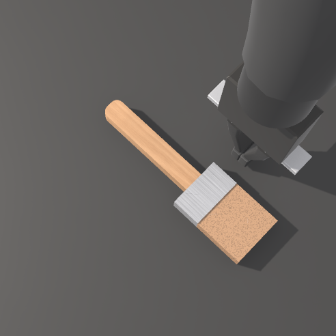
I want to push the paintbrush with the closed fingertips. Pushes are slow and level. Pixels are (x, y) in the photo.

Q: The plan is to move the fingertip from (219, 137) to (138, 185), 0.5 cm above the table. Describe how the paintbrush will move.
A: It slides, and turns counterclockwise by about 35° (seen from above).
